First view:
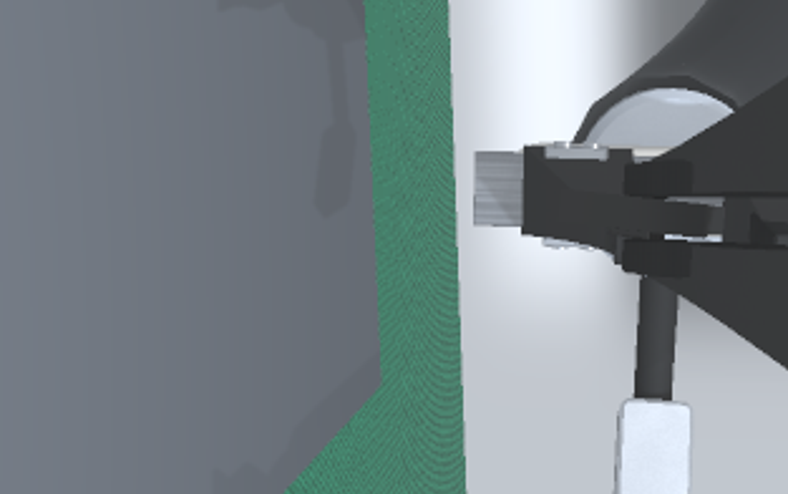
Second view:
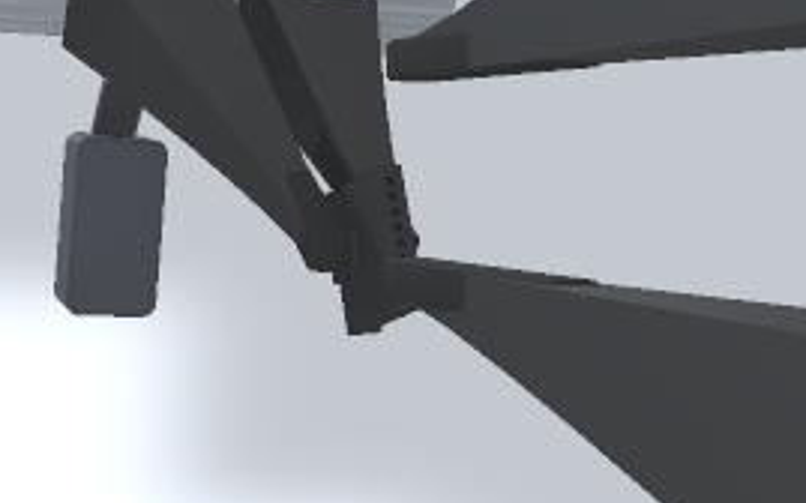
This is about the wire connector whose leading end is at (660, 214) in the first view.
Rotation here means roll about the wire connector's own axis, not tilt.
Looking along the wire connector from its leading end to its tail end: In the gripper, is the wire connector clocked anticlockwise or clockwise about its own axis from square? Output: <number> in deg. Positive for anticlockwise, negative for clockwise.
5
